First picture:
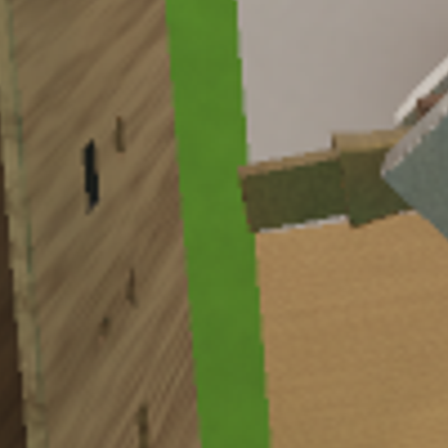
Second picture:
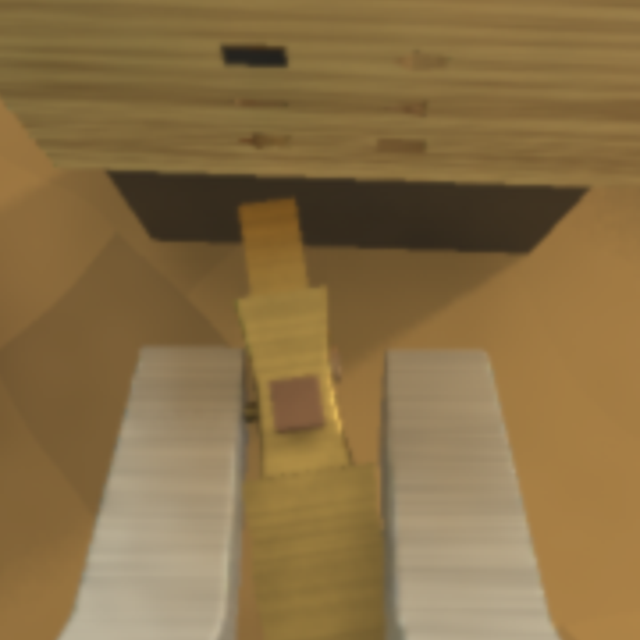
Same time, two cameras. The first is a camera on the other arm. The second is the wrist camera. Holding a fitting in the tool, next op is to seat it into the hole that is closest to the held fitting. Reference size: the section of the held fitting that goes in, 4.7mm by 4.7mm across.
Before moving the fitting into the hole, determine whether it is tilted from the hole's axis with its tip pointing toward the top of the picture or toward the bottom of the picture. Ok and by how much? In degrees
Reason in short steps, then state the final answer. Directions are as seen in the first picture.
Tip at (243, 199)
10 mm back along its center line: (364, 176)
If it were straight, that would be at (366, 192)
The difference has a component of 16.3 px toward the top of the picture
At about 12.44 px/mm, that's 16.3 / 12.44 = 1.3 mm
Its tail end leans asin(1.3 / 10) = 7° that way, so its tip points toward the bottom of the picture
=> 7 degrees down
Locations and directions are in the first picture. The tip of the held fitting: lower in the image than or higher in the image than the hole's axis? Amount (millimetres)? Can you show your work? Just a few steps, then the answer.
Tip at (243, 199), hole at (91, 175)
Gap along the axis ≈ 12.0 mm
Pushed straight in, it lands at (97, 208)
Its miss has a component of 33.2 px toward the bottom of the picture
Scale that way ≈ 12.45 px/mm
Offset = 33.2 / 12.45 = 2.7 mm
=> 2.7 mm lower
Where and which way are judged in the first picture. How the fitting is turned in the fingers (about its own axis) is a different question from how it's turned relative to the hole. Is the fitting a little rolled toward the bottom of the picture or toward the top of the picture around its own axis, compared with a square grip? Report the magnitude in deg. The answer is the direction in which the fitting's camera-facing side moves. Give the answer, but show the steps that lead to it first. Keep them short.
Across its tip, its midline runs from (238, 171) to (248, 227)
Square in the fingers, that would run from (238, 171) to (248, 227)
So it's rolled about 0°
=> 0 degrees
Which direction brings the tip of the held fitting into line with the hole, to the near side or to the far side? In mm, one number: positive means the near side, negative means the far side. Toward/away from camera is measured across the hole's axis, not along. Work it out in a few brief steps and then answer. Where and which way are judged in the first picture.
The first picture: tip at (243, 199), hole at (91, 175)
The second picture: tip at (267, 210), hole at (254, 56)
Let g be the gap along the axis, d the offset away from the first picture's camera, and s the offset downward in the first picture
s ≈ 2.7 mm
In the first picture it looks 12.1 mm out along the axis: 0.98 g + 0.19 d = 12.1
In the second picture it looks 1.5 mm across the axis (right is positive): 0.99 d - 0.15 s = 1.5
Solving: g = 12.0 mm, d = 1.9 mm
=> 1.9
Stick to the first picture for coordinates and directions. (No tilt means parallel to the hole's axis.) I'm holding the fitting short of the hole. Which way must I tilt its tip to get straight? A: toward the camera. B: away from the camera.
B
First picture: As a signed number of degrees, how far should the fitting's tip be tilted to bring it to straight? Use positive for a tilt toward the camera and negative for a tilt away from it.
-9°
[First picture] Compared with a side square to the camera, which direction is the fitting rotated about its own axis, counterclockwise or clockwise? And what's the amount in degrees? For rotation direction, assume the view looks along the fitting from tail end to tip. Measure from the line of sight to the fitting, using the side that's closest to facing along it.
Unclear from this view: probably between 4 degrees counterclockwise and 40 degrees counterclockwise. A closer look or another angle would help.
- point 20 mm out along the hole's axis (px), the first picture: (337, 160)
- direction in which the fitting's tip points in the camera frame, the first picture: [-0.98, 0.18, -0.10]
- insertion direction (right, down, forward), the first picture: [-1.00, 0.07, 0.07]
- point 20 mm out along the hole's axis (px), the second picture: (245, 299)
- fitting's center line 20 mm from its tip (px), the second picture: (301, 443)
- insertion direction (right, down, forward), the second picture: [0.03, -1.00, 0.02]
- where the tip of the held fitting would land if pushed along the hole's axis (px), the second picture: (272, 68)
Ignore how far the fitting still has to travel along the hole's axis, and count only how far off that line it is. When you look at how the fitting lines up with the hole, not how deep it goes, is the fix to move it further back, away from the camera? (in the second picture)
No
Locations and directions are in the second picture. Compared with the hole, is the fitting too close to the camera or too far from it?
Too far
